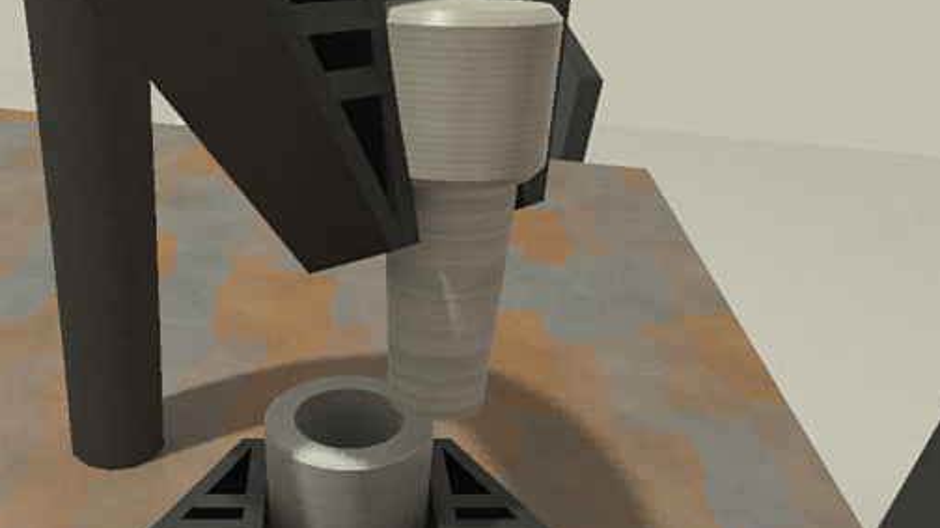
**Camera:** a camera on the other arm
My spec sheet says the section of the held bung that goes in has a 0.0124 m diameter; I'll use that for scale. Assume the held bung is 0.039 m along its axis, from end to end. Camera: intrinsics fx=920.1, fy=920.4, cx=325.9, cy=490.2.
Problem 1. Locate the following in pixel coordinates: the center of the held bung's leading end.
(435, 399)

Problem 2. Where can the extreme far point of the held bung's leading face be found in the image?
(434, 379)

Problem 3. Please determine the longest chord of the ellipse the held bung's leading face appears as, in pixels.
94 px

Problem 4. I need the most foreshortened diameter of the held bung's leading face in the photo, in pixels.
41 px

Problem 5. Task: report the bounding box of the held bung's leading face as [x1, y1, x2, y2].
[388, 379, 482, 420]

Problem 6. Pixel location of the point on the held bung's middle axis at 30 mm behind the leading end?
(456, 108)

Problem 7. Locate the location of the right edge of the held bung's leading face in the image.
(482, 401)

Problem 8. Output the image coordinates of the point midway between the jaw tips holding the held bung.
(430, 236)

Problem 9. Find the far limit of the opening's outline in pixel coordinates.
(352, 388)

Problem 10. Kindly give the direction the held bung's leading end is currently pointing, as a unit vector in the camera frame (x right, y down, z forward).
[0.00, 0.85, 0.53]

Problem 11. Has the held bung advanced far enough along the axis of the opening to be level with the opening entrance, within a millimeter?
No

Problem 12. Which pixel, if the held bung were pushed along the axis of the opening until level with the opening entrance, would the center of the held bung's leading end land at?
(432, 438)

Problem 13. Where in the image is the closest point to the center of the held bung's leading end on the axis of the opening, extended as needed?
(349, 378)

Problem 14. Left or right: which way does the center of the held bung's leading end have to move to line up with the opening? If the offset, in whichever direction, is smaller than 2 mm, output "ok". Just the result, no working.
Left

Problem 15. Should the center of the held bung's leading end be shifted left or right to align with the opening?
Left

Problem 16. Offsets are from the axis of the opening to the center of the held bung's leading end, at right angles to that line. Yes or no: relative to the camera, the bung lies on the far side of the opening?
No

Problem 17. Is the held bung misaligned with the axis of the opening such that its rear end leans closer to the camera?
No

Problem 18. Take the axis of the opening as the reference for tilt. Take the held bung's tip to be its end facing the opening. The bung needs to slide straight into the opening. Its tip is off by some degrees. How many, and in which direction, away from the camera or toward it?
6 degrees, toward the camera.

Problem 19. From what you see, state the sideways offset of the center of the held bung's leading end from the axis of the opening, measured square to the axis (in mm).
10.3 mm
